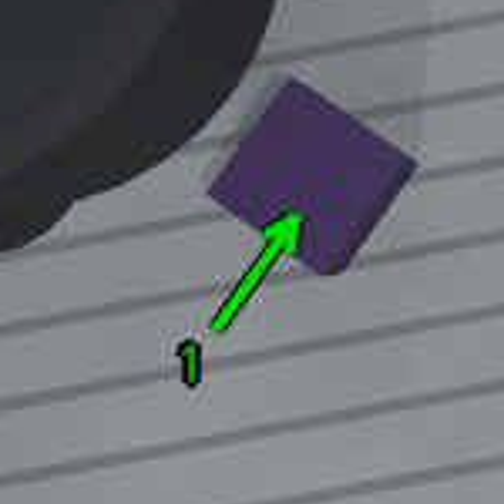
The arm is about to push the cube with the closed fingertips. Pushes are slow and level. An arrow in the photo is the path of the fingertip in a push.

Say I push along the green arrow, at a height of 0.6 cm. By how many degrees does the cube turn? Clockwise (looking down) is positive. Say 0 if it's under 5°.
0

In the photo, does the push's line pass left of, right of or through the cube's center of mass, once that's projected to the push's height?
Through it

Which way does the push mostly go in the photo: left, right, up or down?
up
